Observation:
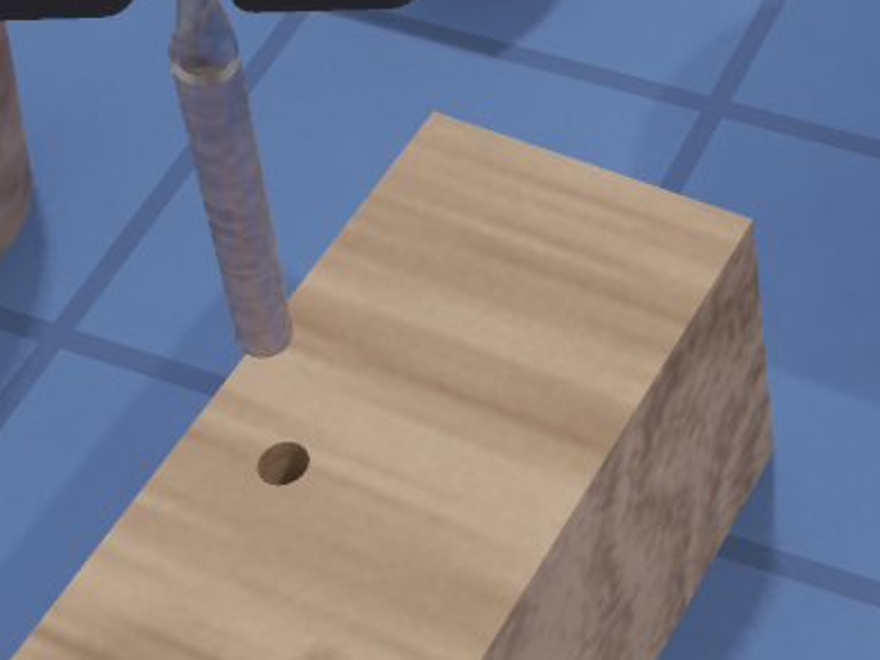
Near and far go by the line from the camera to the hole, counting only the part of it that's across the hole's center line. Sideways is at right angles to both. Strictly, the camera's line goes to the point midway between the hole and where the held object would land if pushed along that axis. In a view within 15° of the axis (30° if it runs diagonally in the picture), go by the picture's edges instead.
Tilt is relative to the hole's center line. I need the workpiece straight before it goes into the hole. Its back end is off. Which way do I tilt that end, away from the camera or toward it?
Away from the camera.
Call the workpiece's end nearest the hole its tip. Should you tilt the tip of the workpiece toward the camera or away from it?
toward
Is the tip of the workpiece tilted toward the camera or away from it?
away
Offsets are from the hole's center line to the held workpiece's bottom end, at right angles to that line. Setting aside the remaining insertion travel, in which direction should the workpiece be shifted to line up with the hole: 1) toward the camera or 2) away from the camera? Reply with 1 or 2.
2
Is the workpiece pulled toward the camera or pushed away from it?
pulled
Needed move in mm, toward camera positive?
-7 mm
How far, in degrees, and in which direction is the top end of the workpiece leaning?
5° to the right
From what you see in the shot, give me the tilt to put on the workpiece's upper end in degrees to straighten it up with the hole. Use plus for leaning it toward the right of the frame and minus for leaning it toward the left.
-5°
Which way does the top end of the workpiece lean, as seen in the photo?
Right
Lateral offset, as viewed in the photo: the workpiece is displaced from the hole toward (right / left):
Right
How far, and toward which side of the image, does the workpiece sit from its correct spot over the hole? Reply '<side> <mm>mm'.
right 2mm
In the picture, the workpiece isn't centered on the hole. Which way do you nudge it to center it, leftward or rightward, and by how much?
Leftward, 2 mm
